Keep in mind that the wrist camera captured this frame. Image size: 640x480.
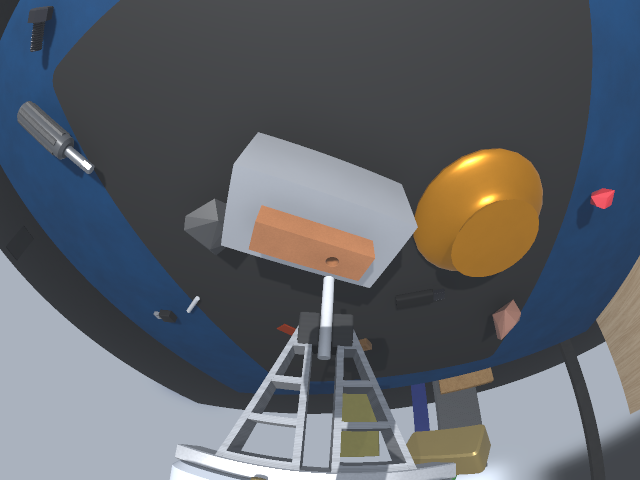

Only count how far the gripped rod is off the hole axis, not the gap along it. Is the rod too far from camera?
Yes
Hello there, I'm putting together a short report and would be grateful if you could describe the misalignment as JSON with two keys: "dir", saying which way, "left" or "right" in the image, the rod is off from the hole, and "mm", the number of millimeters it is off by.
{"dir": "left", "mm": 1}
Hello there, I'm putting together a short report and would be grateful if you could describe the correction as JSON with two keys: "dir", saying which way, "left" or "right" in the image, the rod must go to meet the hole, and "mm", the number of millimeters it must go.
{"dir": "right", "mm": 1}
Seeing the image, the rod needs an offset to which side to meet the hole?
The right
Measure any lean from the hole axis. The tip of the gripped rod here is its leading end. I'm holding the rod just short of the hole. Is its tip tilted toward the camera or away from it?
Toward the camera.
